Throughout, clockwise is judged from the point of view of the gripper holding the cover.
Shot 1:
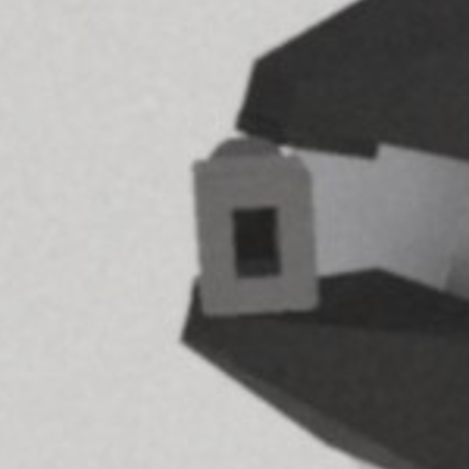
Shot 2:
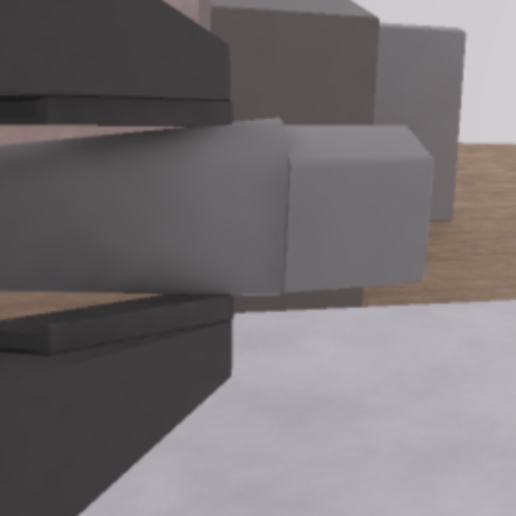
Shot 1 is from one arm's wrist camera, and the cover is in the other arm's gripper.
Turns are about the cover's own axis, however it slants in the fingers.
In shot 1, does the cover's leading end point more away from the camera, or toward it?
Toward
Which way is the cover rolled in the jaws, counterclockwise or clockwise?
Clockwise
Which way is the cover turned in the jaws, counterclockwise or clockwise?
Clockwise
